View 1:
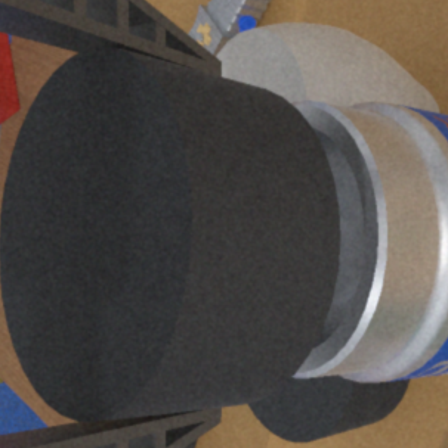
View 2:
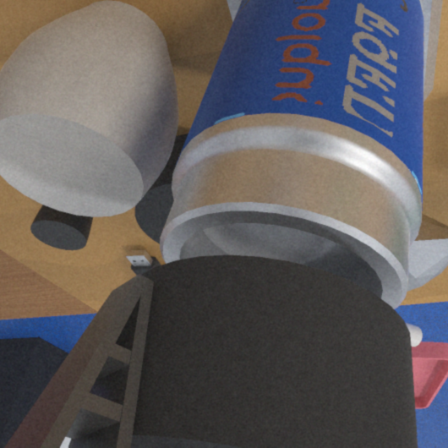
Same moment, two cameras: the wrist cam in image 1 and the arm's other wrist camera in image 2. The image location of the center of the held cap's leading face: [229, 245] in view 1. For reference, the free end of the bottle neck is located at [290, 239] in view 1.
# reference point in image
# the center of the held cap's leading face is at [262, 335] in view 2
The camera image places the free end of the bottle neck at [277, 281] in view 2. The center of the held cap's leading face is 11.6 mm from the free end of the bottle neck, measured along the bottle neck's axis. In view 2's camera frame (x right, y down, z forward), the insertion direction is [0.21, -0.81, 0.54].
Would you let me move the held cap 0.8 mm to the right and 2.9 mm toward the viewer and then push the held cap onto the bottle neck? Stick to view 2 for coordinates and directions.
Not yet. Tilt the held cap's tail end 3° to the left and 5° away from the viewer, pivoting on its leading end. Then make that move, and push it straight on.
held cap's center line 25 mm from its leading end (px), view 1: [100, 235]
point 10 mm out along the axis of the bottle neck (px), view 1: [245, 237]
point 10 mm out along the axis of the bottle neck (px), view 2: [268, 324]
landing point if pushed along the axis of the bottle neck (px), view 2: [273, 286]
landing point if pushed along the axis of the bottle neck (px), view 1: [282, 247]
